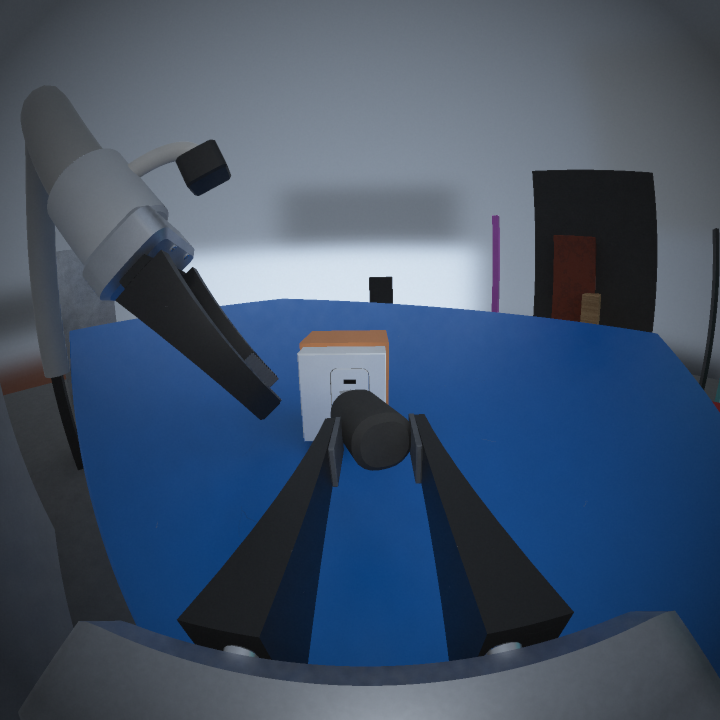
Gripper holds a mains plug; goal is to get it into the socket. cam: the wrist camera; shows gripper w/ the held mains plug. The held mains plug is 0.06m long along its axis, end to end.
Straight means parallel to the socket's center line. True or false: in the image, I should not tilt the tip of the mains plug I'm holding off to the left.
True
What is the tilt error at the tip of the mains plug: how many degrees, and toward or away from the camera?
9° away from the camera
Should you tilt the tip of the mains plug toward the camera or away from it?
toward
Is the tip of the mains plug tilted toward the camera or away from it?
away
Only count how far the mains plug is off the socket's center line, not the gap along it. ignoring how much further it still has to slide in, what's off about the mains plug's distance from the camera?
it's too close
